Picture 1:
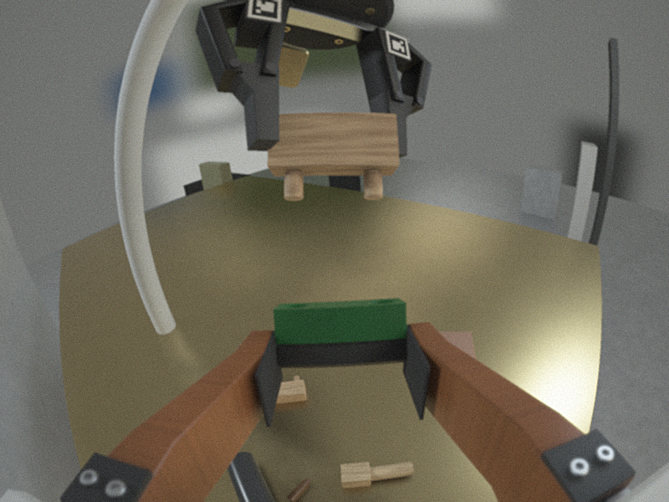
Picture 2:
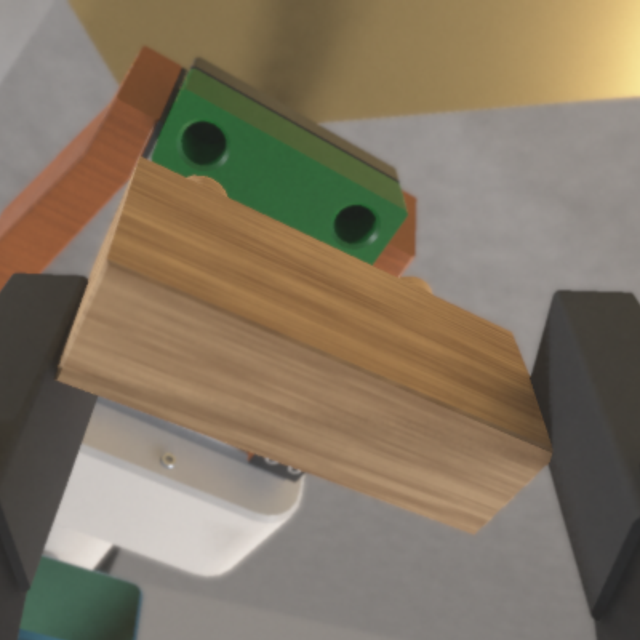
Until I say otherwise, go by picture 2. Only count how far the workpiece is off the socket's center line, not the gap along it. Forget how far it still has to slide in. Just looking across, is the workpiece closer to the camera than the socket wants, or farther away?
closer
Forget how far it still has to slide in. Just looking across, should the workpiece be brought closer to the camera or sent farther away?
farther away
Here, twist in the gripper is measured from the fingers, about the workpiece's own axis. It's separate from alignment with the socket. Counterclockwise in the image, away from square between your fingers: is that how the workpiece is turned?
No
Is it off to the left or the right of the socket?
right
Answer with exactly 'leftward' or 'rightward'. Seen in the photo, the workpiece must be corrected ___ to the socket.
leftward
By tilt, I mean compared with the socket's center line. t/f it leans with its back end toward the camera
false
